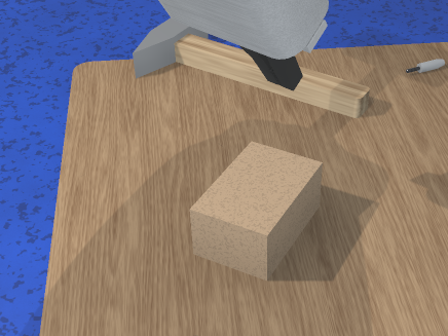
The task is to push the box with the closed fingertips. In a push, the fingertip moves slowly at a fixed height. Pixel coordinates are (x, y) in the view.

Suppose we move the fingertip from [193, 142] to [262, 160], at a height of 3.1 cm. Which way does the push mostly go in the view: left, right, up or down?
right

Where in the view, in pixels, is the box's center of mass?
[258, 207]

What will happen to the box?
It slides, and turns clockwise by about 20° (seen from above).
